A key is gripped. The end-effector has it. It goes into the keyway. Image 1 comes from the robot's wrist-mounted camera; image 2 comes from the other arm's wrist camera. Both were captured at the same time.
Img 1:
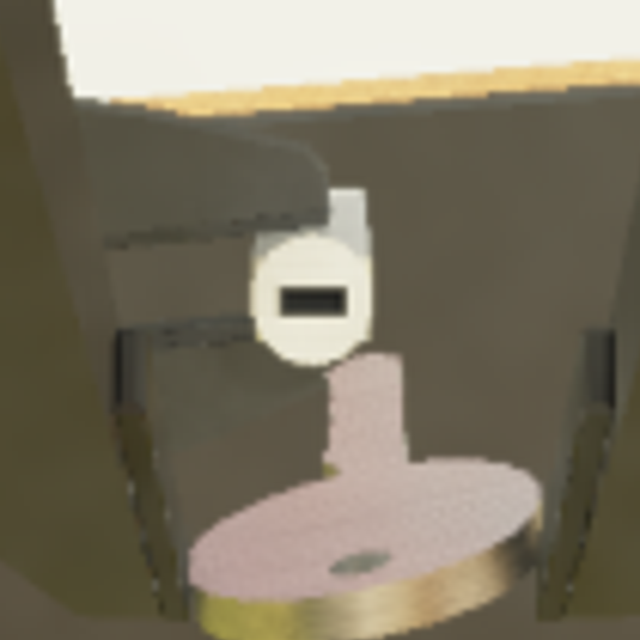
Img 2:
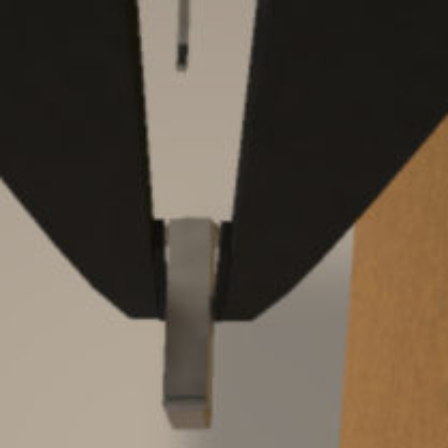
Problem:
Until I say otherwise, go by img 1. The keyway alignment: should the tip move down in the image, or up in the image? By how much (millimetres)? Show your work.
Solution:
Tip at [365, 368], keyway at [312, 300]
Gap along the axis ≈ 41.3 mm
Pushed straight in, it lands at [356, 257]
Its miss has a component of 43.6 px up in the image
Scale that way ≈ 10.81 px/mm
Offset = 43.6 / 10.81 = 4.0 mm
So: Down, 4.0 mm
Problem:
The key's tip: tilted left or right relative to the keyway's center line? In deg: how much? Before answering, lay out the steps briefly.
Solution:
Tip at [365, 368]
50 mm back along its center line: [365, 579]
If it were straight, that would be at [382, 578]
The difference has a component of 16.8 px left
At about 15.84 px/mm, that's 16.8 / 15.84 = 1.1 mm
Its tail end leans asin(1.1 / 50) = 1° that way, so its tip points right
So: Right, 1°
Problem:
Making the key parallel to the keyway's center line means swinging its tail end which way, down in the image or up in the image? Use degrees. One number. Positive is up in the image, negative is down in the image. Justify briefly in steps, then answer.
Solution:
Tip at [365, 368]
50 mm back along its center line: [365, 579]
If it were straight, that would be at [382, 578]
The difference has a component of 0.5 px down in the image
At about 15.6 px/mm, that's 0.5 / 15.6 = 0.0 mm
Its tail end leans asin(0.0 / 50) = 0° that way
So: 0
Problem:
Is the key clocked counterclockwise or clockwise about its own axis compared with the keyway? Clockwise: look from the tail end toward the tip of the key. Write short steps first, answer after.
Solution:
Across its tip, its midline runs from [354, 370] to [376, 366]
Matched to the keyway, that would run from [354, 368] to [376, 368]
So it's rolled about 11° counterclockwise
So: Counterclockwise
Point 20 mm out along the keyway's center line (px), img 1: [312, 353]
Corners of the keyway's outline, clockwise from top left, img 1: [277, 285], [346, 285], [346, 315], [278, 316]
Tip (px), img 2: [181, 68]
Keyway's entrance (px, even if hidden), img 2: [193, 236]
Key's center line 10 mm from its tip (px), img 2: [183, 26]
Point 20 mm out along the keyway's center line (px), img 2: [196, 143]
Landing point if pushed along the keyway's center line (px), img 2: [175, 250]
